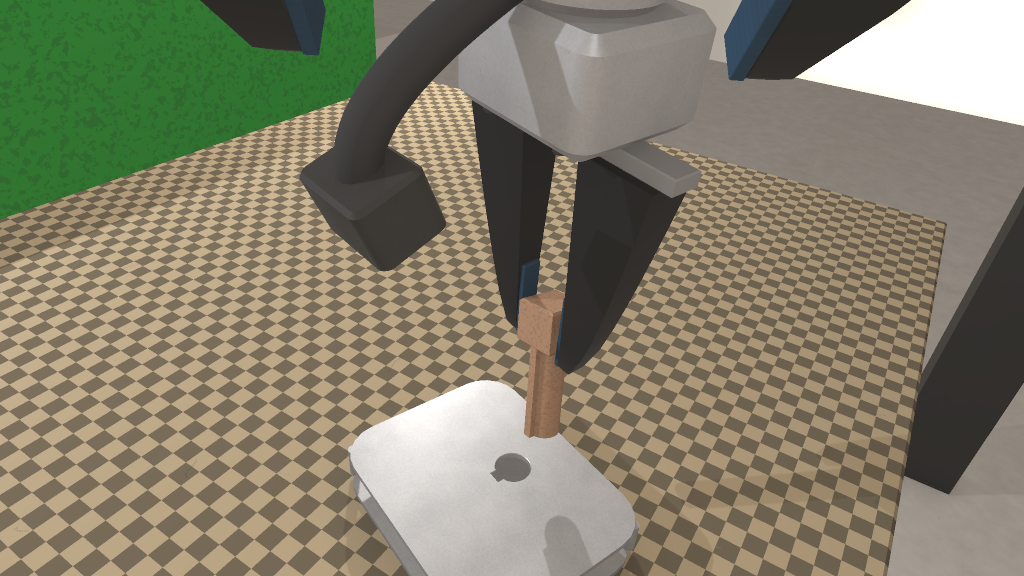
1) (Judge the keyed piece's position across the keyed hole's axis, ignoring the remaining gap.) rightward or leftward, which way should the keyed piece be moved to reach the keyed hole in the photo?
leftward
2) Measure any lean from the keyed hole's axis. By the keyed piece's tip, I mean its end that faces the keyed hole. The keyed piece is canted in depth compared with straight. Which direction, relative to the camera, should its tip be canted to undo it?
Away from the camera
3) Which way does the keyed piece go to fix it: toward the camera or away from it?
Toward the camera, 5.2 mm.
